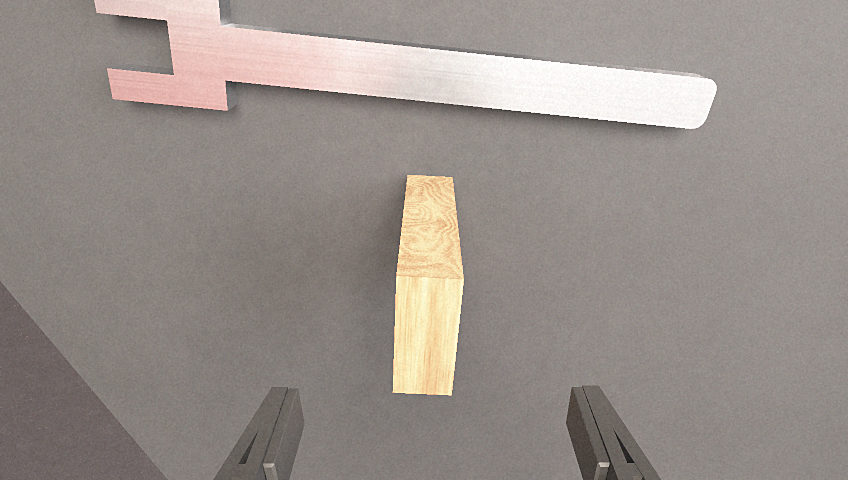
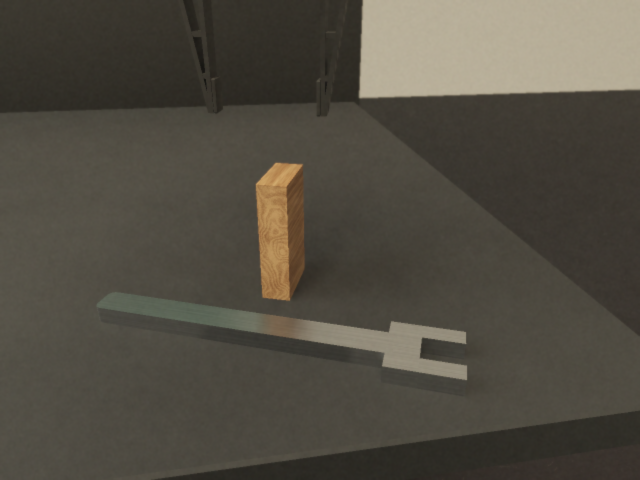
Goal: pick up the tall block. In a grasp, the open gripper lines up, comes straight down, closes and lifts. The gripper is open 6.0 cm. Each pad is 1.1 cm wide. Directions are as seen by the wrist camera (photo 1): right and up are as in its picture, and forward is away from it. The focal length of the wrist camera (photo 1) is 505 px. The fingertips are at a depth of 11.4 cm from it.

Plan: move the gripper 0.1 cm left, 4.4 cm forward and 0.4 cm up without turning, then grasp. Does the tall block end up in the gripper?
No

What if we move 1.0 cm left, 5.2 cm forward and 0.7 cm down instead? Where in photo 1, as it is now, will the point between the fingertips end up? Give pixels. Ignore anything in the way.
[400, 374]

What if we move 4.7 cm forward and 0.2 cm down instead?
[431, 364]
